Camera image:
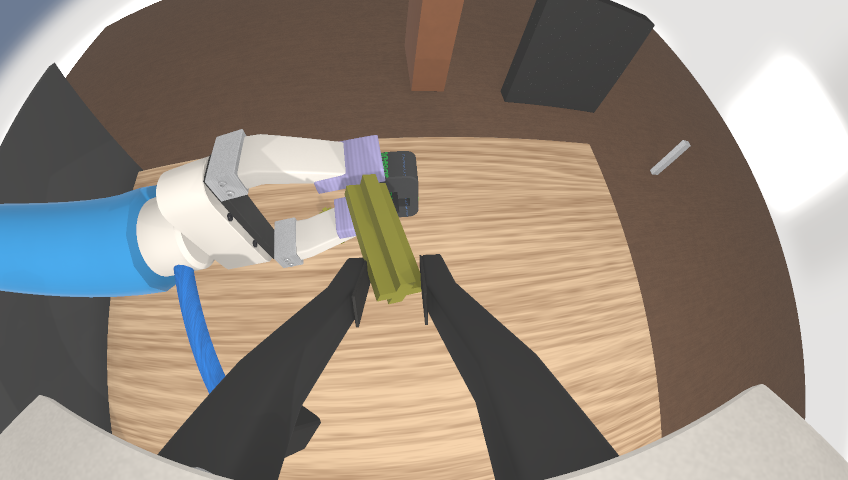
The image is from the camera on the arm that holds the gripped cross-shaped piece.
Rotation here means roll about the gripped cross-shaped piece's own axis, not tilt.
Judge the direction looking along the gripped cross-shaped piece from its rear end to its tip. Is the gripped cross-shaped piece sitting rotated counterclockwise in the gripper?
No
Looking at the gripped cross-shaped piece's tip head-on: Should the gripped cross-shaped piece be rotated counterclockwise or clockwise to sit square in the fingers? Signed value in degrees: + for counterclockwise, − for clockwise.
-20
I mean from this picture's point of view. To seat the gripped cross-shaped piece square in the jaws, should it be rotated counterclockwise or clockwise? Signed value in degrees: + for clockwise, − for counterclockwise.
-20
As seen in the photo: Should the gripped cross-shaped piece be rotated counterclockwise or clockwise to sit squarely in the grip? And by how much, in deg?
20 degrees counterclockwise
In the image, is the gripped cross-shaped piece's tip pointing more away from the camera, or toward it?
Away
